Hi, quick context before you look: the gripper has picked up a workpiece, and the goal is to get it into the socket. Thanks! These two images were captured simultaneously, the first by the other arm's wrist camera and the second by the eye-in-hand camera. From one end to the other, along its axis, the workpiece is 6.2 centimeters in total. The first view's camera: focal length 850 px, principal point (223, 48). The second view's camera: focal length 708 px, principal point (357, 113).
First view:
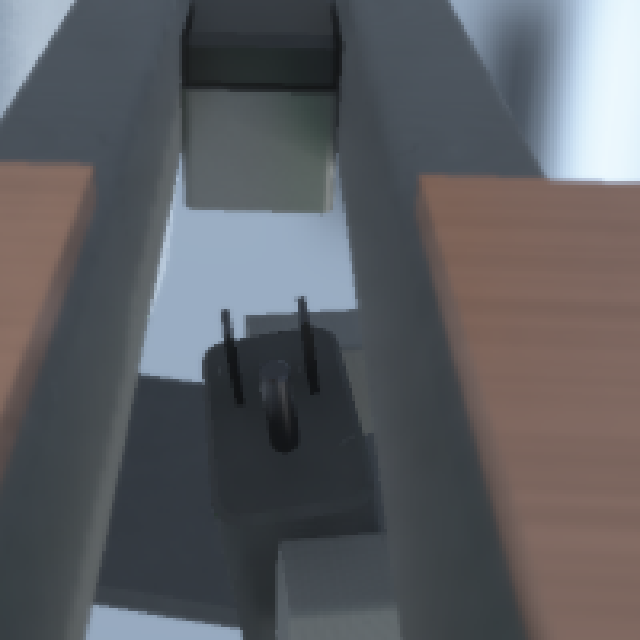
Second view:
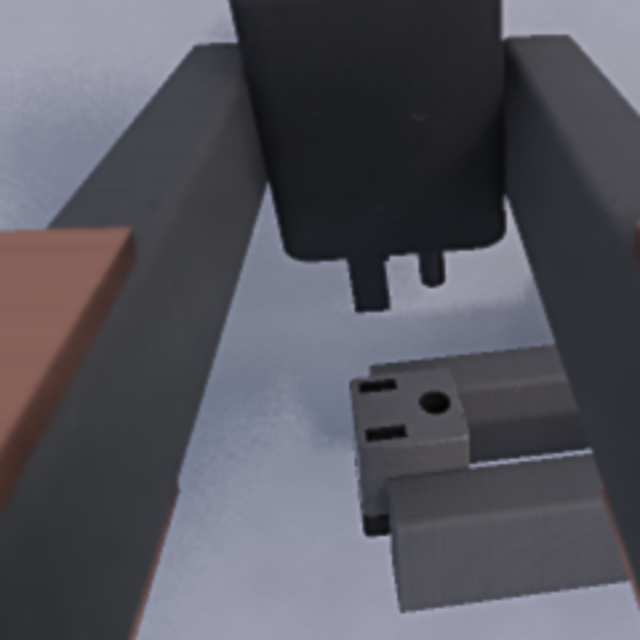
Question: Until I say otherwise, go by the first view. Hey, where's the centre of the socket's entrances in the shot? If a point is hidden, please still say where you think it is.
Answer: (259, 169)
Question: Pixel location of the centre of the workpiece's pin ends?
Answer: (268, 339)
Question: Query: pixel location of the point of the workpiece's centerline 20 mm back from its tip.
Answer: (282, 424)
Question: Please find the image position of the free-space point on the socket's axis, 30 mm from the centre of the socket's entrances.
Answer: (255, 334)
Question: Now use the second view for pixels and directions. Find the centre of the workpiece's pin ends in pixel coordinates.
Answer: (401, 282)
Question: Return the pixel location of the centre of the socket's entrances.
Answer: (406, 405)
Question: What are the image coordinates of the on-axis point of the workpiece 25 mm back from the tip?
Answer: (388, 171)
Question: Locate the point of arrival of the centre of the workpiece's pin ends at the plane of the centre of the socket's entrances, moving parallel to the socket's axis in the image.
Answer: (405, 413)
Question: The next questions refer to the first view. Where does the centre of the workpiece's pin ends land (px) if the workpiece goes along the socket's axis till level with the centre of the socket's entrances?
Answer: (274, 167)
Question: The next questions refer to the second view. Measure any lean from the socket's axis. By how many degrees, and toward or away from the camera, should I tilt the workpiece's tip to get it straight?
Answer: 8 degrees, toward the camera.
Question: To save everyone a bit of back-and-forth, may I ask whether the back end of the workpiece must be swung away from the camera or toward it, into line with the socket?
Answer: Away
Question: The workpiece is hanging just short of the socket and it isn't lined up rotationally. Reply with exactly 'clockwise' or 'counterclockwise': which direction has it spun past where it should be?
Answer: clockwise
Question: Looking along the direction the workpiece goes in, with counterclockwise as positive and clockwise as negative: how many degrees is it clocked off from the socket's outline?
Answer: -8°
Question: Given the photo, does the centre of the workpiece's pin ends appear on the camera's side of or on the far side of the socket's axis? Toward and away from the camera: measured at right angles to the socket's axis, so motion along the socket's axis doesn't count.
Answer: camera's side
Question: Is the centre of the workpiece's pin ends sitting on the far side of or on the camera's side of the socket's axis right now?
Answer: camera's side
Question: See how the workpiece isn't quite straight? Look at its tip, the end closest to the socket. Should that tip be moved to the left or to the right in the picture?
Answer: Left
